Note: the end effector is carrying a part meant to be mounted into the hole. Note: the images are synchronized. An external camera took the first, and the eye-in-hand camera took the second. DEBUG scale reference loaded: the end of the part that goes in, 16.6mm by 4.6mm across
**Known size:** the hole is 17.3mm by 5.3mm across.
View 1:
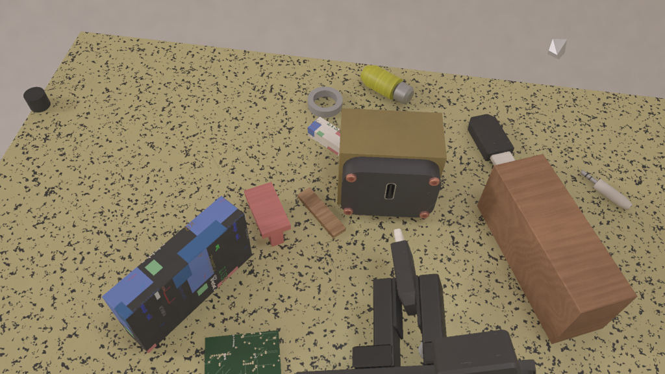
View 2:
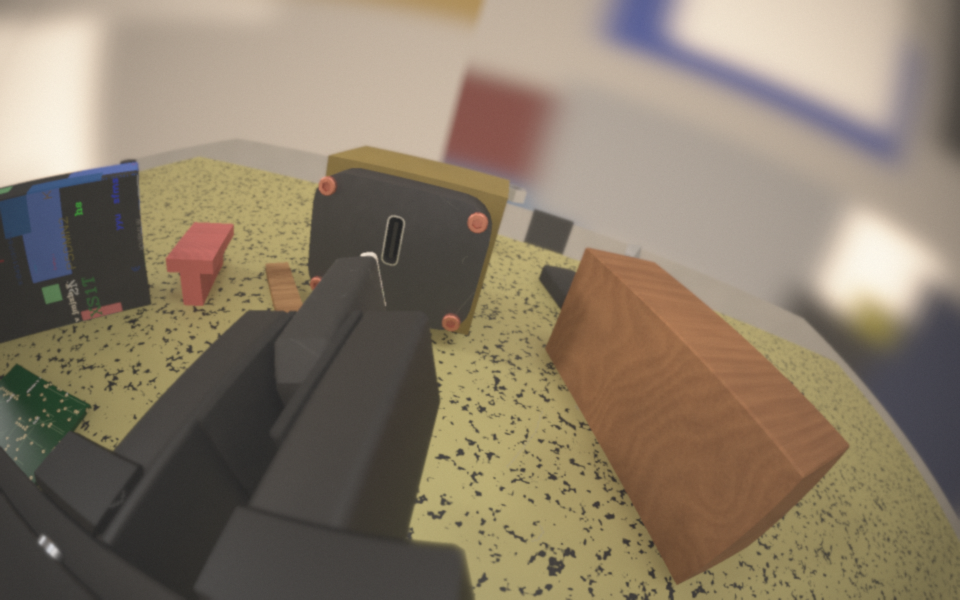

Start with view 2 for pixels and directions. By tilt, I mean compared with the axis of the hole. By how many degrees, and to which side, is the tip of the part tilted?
6° to the left
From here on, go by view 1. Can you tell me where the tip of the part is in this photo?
(399, 235)
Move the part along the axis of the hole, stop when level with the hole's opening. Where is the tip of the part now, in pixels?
(397, 190)
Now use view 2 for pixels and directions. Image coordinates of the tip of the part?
(373, 281)
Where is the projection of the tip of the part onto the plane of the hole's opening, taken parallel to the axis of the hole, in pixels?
(406, 240)
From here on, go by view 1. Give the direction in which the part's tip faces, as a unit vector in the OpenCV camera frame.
[-0.08, -0.81, 0.59]
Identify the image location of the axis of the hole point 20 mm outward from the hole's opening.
(390, 217)
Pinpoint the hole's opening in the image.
(390, 191)
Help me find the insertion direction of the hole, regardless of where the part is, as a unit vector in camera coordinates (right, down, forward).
[0.03, -0.81, 0.59]
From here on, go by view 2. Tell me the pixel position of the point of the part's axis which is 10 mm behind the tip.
(364, 299)
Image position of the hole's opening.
(392, 240)
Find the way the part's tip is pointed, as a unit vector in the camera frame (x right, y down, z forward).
[-0.02, -0.48, 0.88]
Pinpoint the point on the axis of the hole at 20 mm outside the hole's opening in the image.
(373, 262)
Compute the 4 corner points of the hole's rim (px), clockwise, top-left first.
(389, 215), (404, 219), (395, 265), (381, 261)
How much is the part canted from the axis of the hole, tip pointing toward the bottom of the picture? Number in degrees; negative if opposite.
-1
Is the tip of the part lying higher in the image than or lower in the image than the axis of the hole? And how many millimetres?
0 mm
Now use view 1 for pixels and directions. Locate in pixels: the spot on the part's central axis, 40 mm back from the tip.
(409, 294)
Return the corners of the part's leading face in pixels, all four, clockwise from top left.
(393, 229), (400, 227), (405, 240), (398, 242)
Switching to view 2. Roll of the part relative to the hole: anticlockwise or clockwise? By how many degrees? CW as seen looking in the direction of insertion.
anticlockwise, 18 deg
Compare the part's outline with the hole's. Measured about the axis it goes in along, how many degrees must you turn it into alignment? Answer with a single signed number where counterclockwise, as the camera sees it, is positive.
-18 degrees
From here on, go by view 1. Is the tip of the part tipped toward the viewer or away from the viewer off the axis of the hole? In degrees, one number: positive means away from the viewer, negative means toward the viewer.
-1
